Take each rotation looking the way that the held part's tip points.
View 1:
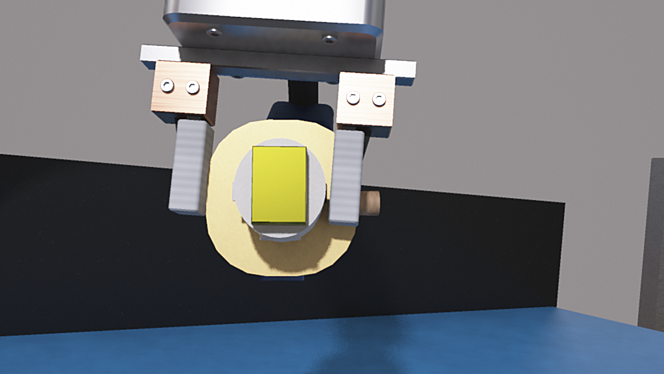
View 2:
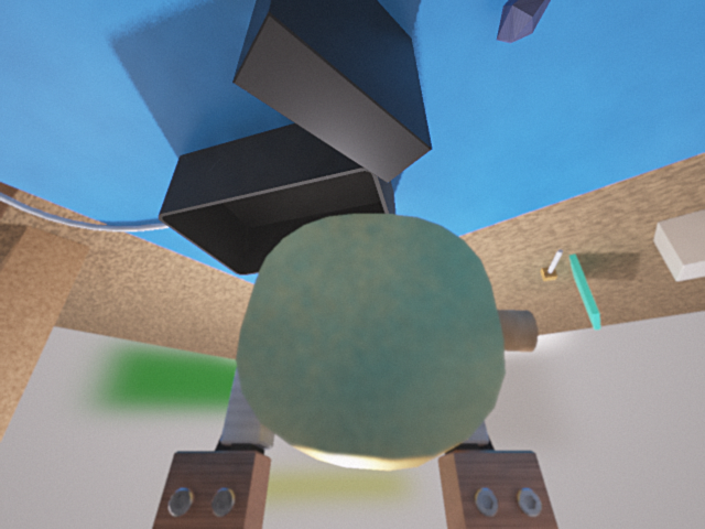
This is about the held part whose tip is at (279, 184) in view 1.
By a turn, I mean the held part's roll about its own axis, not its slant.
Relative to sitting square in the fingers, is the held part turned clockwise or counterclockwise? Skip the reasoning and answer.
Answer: Clockwise

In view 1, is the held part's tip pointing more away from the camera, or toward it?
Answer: Toward

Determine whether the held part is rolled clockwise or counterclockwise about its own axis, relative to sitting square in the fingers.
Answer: Clockwise
